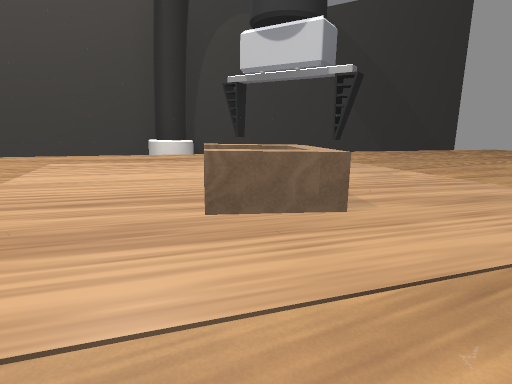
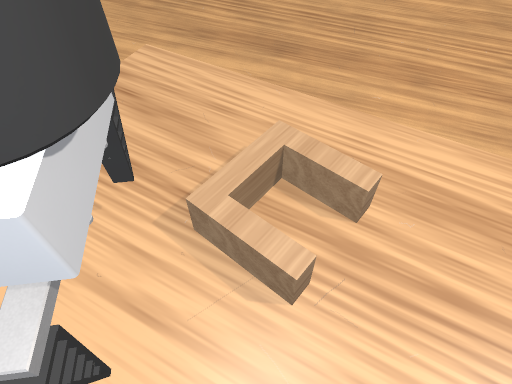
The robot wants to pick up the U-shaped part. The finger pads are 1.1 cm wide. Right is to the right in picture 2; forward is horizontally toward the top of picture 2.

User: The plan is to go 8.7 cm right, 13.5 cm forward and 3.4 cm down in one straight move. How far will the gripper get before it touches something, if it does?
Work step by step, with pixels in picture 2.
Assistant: Path of the gripper's tip: (112, 259) to (282, 123)
Height above the table: 3.5 cm to 0.0 cm
After 7.9 cm, a finger hits the U-shaped part at (229, 229).
Answer: About 7.9 cm
